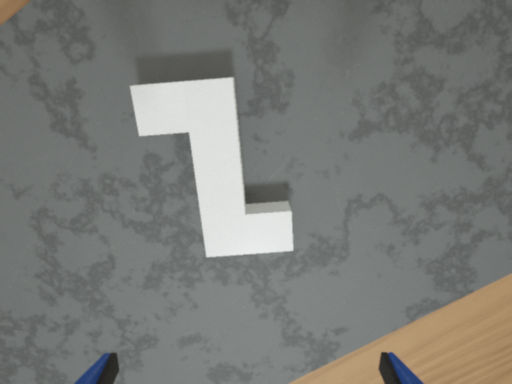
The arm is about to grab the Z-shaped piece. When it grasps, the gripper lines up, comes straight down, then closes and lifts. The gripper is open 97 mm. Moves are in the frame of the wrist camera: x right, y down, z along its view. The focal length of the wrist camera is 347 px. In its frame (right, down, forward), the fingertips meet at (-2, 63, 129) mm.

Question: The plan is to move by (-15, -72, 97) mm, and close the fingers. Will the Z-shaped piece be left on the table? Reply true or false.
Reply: false
